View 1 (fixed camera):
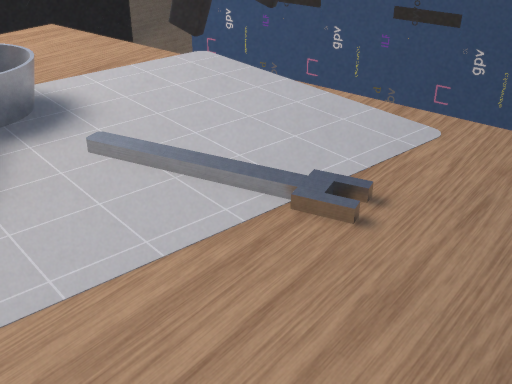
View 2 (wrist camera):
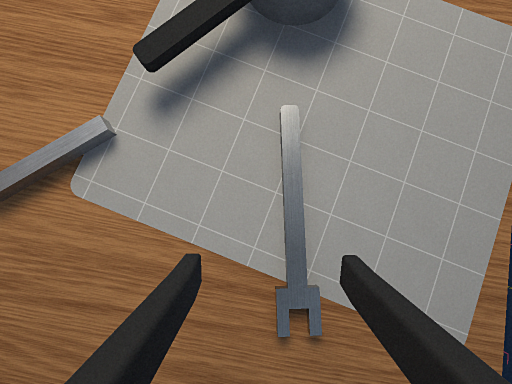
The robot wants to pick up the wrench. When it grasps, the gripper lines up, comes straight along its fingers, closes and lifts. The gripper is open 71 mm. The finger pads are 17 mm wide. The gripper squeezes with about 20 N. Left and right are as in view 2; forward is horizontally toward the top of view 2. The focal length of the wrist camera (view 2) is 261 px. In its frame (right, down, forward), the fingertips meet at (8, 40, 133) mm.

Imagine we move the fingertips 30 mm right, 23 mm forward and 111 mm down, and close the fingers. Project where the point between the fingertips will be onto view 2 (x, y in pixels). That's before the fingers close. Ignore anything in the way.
(294, 223)

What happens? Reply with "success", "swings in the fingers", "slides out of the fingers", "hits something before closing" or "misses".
success
